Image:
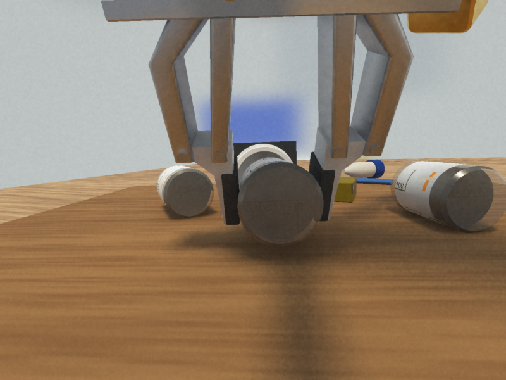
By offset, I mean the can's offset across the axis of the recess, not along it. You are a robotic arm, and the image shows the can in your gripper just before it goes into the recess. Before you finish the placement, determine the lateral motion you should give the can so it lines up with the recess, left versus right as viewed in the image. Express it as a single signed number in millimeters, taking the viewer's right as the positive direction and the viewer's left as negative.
-1.3 mm
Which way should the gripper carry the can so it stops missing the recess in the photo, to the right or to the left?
It should carry it to the left.
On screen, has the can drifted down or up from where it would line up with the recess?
Down
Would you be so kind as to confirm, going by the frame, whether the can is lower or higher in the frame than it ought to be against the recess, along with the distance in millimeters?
Lower, 1.3 mm
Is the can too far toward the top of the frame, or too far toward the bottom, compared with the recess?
Too far toward the bottom
